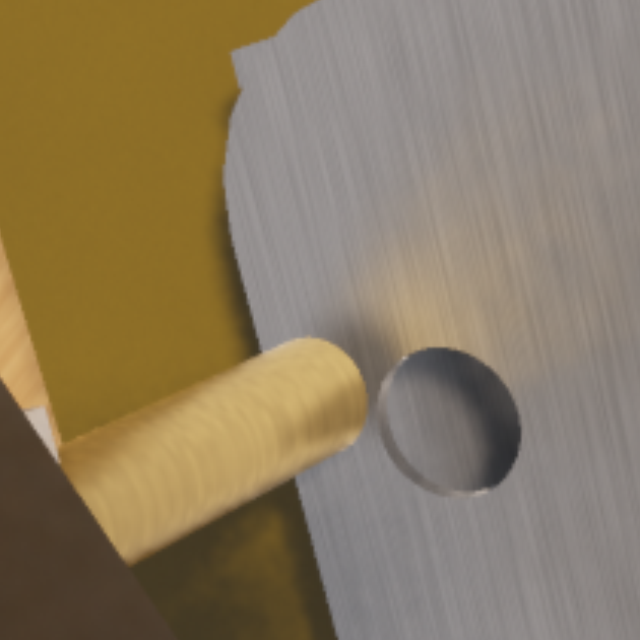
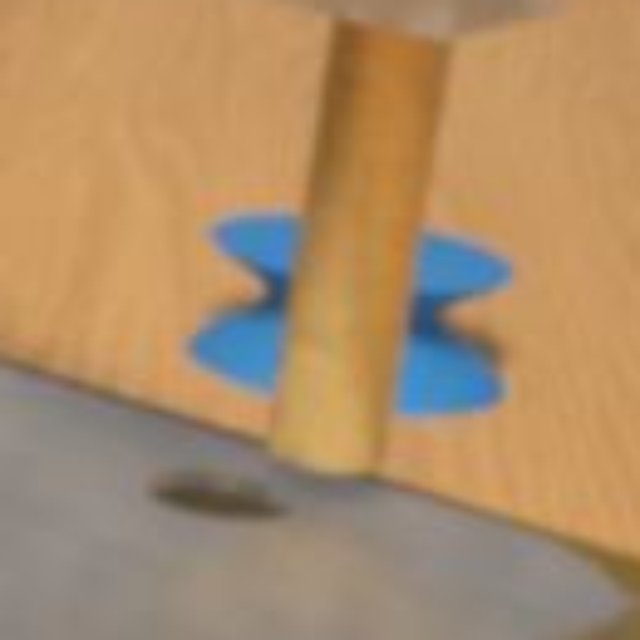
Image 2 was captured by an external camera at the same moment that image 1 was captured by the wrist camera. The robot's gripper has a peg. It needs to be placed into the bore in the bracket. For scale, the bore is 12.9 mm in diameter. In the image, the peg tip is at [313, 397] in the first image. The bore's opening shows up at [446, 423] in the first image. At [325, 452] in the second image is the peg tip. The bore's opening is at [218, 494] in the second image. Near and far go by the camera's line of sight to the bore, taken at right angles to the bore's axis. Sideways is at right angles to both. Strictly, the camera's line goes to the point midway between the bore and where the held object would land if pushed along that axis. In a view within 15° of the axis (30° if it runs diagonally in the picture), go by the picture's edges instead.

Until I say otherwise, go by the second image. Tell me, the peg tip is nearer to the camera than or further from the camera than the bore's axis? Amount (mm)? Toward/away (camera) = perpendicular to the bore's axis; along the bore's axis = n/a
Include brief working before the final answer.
The second image: tip at [325, 452], bore at [218, 494]
The first image: tip at [313, 397], bore at [446, 423]
Let g be the gap along the axis, d the offset away from the second image's camera, and s the offset to the right in the second image
s ≈ 8.5 mm
In the second image it looks 5.3 mm out along the axis: 0.95 g + 0.31 d = 5.3
In the first image it looks 7.7 mm out along the axis: 0.57 g + 0.81 d + 0.1 s = 7.7
Solving: g = 3.7 mm, d = 5.9 mm
So: 5.9 mm further
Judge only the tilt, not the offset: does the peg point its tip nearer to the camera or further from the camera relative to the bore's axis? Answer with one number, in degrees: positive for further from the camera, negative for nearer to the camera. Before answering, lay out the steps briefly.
If it were straight, the peg would be seen about 73° from end-on
It's seen about 71° from end-on
Its tail end leans 73 - 71 = 2° nearer to the camera, so its tip points further from the camera
So: 2
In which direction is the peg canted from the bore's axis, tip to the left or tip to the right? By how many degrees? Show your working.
Tip at [325, 452]
30 mm back along its center line: [376, 133]
If it were straight, that would be at [370, 129]
The difference has a component of 6.3 px to the right
At about 12.1 px/mm, that's 6.3 / 12.1 = 0.5 mm
Its tail end leans asin(0.5 / 30) = 1° that way, so its tip points to the left
So: 1° left
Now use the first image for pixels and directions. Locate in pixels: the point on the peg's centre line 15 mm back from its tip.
[209, 449]
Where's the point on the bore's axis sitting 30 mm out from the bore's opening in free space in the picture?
[230, 557]
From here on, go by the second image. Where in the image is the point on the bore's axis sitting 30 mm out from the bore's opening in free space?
[261, 171]
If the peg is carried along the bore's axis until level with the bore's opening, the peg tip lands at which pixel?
[320, 490]
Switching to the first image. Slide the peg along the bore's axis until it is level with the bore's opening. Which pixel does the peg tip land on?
[337, 383]
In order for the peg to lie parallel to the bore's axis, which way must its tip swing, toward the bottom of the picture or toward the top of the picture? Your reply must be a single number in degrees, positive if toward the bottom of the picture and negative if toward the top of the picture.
-1
